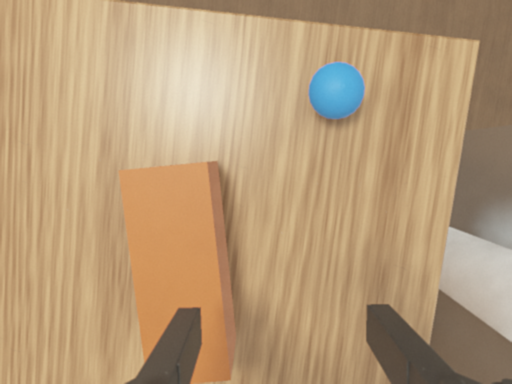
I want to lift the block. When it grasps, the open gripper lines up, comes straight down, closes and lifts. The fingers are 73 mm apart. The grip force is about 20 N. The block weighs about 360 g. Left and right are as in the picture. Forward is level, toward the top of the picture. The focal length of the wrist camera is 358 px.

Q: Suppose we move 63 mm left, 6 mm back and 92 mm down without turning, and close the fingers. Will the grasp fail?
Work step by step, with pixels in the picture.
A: Open fingertips: (132, 271) and (235, 270)
Their height above the table: 23 mm
Way in: clear.
The fingers overlap it by 32 mm from their tips.
Width at the pads: 53 mm
Once gripped, the pads press on it head-on.
Weight: about 360 g
Center of mass: (185, 264), 6 mm horizontally from the middle of where it's gripped
The pads can hold that.
Answer: No.
